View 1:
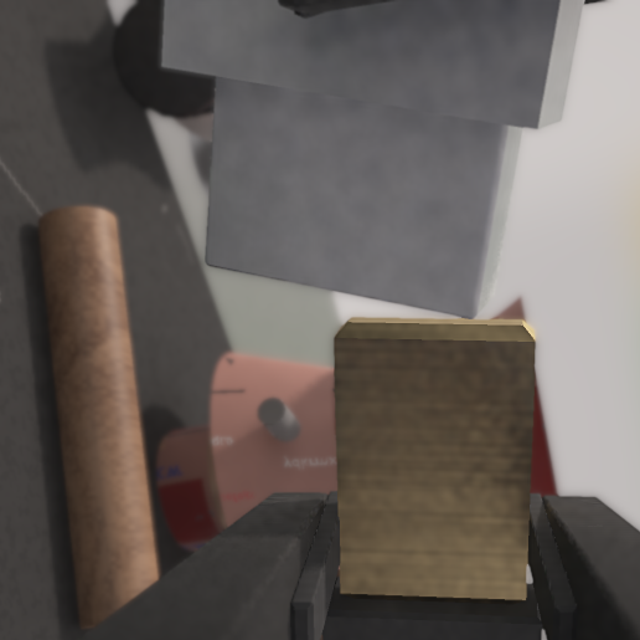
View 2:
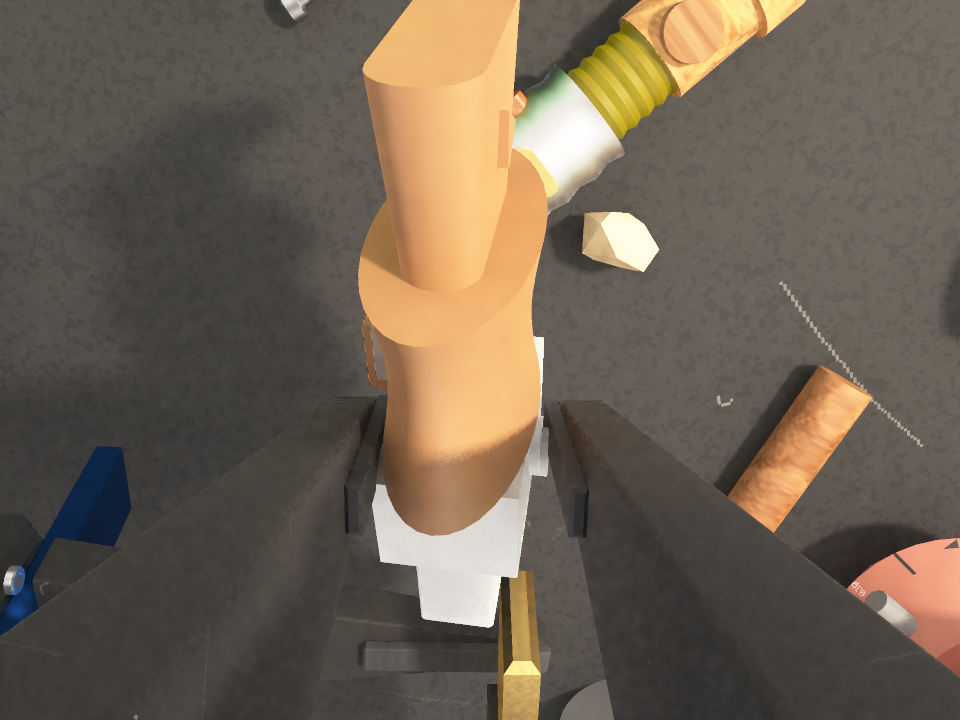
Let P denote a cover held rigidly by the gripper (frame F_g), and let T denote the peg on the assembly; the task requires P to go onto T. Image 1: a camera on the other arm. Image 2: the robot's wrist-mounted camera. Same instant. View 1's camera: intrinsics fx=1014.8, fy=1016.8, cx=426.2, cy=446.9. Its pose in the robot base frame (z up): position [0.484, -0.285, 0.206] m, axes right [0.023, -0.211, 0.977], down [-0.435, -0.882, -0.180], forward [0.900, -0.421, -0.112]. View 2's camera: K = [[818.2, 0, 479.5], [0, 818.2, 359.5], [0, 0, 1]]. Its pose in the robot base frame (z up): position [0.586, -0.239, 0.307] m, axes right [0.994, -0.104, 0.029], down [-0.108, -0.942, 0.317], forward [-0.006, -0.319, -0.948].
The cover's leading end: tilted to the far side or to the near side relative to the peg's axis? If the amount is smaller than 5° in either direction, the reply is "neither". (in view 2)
far side
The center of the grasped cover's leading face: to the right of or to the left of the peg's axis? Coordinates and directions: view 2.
left
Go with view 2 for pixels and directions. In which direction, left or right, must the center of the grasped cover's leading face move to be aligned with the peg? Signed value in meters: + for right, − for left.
+0.0080
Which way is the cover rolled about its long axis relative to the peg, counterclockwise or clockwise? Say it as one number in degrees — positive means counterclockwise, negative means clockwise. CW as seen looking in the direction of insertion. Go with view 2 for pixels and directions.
-9
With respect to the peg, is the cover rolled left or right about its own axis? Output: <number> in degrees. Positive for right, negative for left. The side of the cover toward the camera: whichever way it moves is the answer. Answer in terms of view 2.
-9
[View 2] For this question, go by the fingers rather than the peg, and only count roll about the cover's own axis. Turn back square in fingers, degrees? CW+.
-9°
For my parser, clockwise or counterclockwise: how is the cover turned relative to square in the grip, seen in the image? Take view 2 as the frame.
clockwise
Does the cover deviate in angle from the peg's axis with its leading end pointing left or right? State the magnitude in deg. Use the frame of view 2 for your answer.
right, 1°
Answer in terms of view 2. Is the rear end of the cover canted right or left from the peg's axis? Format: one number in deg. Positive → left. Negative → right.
+1
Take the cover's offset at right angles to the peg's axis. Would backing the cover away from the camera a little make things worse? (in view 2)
Yes
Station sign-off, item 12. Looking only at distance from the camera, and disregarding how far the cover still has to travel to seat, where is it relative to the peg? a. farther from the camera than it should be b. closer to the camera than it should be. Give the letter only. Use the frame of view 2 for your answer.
a
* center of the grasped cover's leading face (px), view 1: [352, 282]
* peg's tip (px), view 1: [435, 320]
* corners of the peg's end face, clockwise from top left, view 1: [351, 316], [522, 319], [523, 325], [347, 322]
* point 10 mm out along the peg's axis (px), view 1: [436, 224]
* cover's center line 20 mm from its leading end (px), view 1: [378, 64]
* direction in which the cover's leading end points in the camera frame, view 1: [-0.14, 0.92, 0.37]
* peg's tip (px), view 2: [519, 613]
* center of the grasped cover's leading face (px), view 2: [470, 553]
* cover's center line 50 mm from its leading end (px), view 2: [461, 302]
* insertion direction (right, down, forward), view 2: [-0.01, 0.86, 0.51]
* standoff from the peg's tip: 0.0055 m
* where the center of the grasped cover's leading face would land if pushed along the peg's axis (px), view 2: [470, 577]
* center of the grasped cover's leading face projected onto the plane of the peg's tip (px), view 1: [353, 336]
